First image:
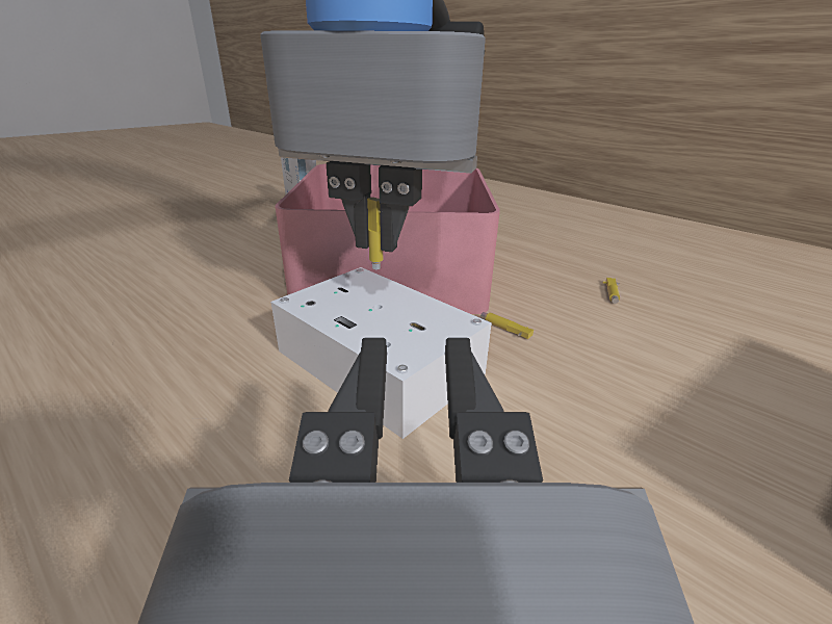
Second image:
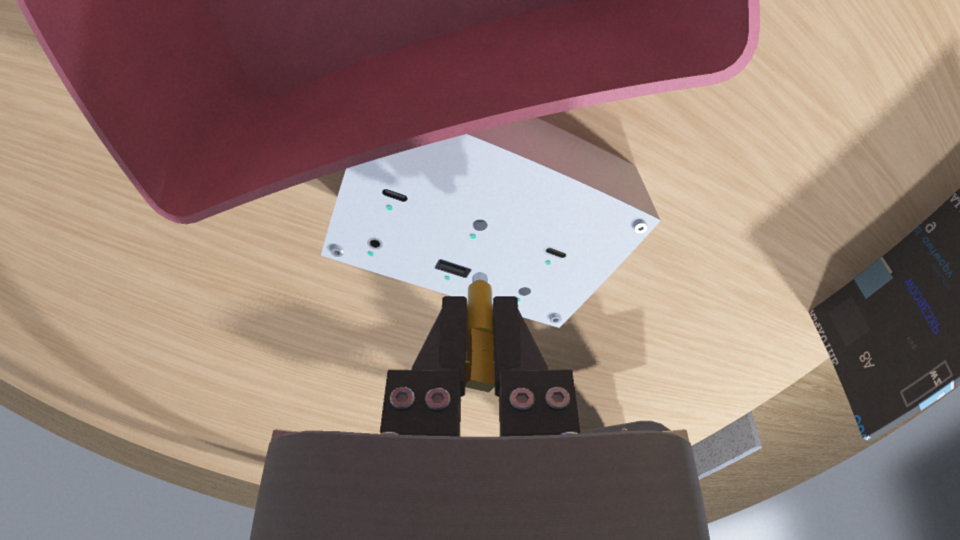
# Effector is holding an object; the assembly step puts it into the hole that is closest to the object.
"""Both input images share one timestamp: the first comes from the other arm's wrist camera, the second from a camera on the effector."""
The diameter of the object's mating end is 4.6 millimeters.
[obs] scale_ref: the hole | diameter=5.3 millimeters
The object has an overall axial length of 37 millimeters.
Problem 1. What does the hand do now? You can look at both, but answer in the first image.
It's lined up and straight, so guide it straight in.
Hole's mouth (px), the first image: (377, 307)
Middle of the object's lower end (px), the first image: (376, 267)
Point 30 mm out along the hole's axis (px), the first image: (376, 257)
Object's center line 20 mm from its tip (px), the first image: (375, 232)
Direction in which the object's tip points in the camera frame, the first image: [-0.02, 0.87, 0.49]
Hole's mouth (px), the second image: (479, 225)
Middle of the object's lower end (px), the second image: (479, 277)
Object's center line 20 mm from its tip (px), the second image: (479, 331)
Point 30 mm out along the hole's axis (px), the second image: (479, 292)
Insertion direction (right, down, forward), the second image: [0.00, -0.72, 0.69]
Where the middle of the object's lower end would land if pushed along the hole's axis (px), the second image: (479, 225)
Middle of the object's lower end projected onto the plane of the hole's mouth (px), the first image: (377, 307)
